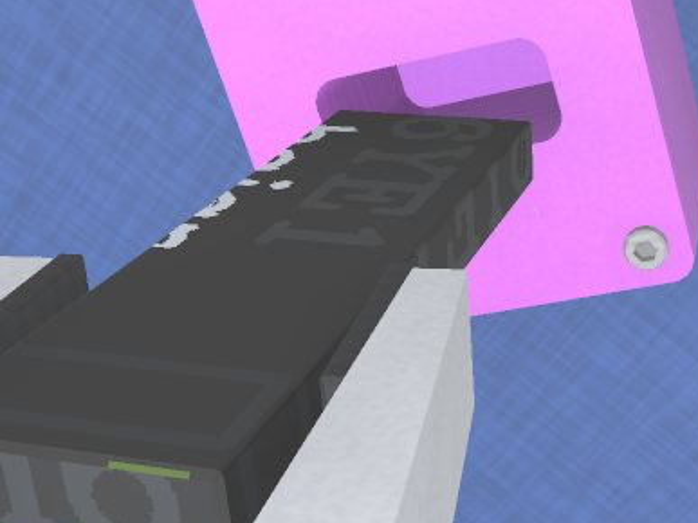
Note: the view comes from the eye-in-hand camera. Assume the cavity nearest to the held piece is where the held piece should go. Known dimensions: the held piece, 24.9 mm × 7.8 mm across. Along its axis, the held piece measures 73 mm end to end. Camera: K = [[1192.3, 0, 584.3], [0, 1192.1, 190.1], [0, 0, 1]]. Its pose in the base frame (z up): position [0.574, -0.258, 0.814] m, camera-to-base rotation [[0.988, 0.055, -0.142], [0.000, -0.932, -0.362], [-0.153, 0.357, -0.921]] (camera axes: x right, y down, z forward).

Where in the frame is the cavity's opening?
(437, 110)
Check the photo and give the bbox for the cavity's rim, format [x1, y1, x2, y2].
[308, 32, 567, 182]
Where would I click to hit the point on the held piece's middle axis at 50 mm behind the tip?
(229, 339)
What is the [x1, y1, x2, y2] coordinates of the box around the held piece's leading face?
[343, 112, 530, 175]
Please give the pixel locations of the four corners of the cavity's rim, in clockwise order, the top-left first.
(308, 84), (539, 32), (567, 136), (342, 182)
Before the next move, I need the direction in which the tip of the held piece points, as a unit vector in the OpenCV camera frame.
[0.24, -0.37, 0.90]
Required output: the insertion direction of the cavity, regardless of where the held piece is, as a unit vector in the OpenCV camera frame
[0.15, -0.36, 0.92]
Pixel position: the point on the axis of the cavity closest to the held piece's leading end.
(429, 118)
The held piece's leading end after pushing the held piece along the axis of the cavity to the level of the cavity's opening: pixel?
(443, 135)
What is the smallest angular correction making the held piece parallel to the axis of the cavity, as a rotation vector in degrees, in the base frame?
[-1, 5, 0]
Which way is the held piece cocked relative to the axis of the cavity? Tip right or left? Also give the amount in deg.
right, 5°
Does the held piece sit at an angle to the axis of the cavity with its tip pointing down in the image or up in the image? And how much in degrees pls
up, 1°
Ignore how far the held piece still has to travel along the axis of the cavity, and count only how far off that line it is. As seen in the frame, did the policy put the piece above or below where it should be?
Below
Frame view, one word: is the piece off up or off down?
down
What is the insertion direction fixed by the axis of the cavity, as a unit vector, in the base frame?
[0.00, 0.00, -1.00]
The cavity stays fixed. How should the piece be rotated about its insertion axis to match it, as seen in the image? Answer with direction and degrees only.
counterclockwise 14 degrees
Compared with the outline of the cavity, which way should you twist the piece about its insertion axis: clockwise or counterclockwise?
Twist it counterclockwise.
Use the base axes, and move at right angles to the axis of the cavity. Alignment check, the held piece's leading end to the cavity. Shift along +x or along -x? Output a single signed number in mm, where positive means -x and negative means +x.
0.7
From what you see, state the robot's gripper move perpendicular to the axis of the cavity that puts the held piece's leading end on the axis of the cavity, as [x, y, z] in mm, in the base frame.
[-0.7, 3.2, 0.0]
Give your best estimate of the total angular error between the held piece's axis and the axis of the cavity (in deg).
5°
